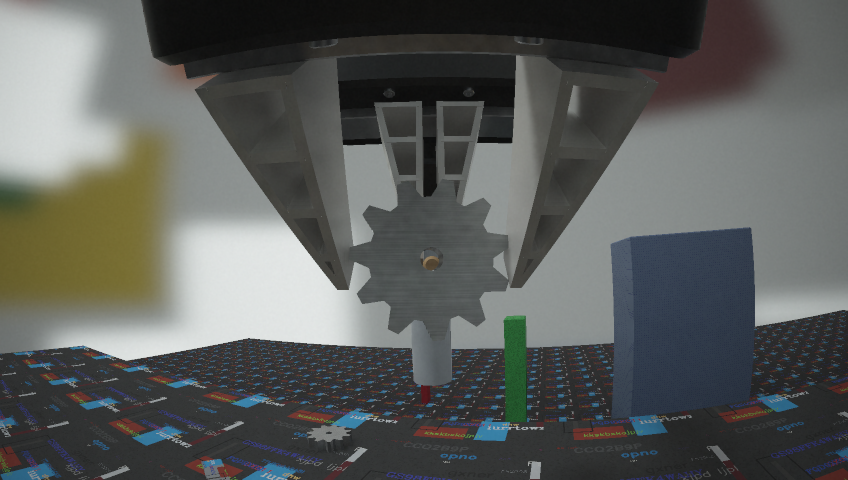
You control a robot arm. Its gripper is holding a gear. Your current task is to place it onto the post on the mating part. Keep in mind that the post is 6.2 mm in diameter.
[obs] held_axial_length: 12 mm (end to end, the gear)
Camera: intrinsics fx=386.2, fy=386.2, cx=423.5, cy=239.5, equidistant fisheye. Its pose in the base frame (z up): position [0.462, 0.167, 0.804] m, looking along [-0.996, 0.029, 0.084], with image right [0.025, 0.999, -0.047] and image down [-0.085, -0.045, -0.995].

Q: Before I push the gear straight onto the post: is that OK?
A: Not yet. Swing the gear's tail end 4.7 degrees left, pivoting on its leading end. Move the gear 1.1 mm right and 1.4 mm down in the image. Then slide it straight on.
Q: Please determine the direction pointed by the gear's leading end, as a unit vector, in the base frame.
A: [-1.00, -0.04, -0.01]
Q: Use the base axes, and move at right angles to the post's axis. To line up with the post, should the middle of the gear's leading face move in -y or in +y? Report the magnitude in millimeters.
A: +y, 1.1 mm
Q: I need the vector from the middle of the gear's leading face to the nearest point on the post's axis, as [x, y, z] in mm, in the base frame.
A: [0.1, 1.1, -1.5]
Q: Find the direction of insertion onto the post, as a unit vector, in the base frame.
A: [-1.00, 0.04, -0.01]
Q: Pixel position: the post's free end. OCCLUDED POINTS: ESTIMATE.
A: (432, 265)
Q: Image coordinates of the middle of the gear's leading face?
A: (428, 260)
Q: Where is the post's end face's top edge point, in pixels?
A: (432, 258)
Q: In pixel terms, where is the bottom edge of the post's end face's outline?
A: (432, 271)
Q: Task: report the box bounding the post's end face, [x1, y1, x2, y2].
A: [425, 258, 438, 271]
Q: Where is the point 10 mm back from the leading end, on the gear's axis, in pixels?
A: (431, 259)
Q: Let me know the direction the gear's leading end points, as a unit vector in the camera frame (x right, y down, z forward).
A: [-0.07, 0.09, 0.99]
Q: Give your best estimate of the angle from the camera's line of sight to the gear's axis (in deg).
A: 5.1 degrees
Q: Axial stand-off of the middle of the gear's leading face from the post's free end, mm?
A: Unclear from nearly end-on: about 0 to 14 mm. A look from the side would settle it.
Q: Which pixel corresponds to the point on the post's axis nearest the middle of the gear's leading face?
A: (432, 264)
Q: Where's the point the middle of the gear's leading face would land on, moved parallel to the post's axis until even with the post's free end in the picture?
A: (428, 260)
